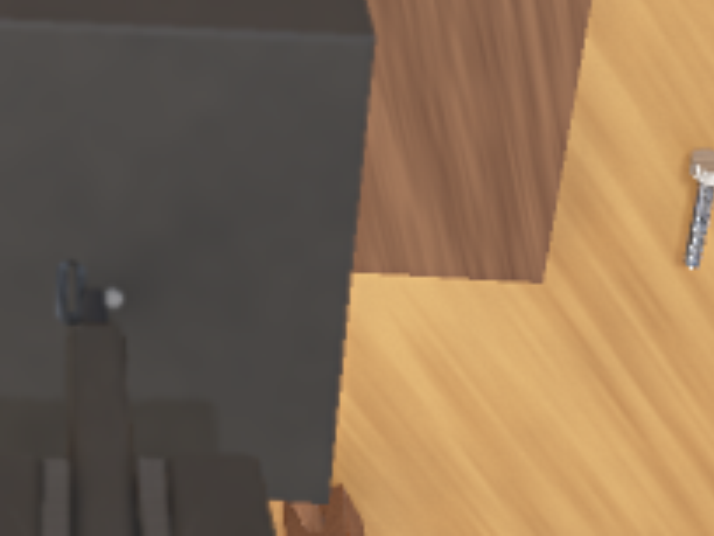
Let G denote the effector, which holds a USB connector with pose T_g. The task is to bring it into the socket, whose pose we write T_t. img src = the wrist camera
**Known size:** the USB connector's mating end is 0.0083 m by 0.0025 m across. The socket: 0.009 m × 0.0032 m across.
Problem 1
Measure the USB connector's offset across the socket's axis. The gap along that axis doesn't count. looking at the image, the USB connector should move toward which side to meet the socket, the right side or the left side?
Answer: the left side

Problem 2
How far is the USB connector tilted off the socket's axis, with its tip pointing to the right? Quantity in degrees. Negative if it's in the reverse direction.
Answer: -4.1

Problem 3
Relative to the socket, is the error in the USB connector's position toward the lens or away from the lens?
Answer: Away from the lens

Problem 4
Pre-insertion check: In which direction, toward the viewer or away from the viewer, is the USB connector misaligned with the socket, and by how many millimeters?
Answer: Away from the viewer, 1 mm

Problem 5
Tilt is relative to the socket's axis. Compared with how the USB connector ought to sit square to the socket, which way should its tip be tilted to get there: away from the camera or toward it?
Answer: Toward it

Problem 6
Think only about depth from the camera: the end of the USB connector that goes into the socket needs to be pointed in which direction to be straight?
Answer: Toward the camera

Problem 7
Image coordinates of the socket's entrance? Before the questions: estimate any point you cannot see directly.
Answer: (71, 294)

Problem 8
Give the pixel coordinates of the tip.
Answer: (94, 321)

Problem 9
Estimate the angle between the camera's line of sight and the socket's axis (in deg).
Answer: 46.8

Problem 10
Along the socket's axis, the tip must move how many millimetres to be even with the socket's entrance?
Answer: 2 mm

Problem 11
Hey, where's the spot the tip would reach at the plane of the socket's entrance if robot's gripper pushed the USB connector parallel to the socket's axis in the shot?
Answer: (95, 304)
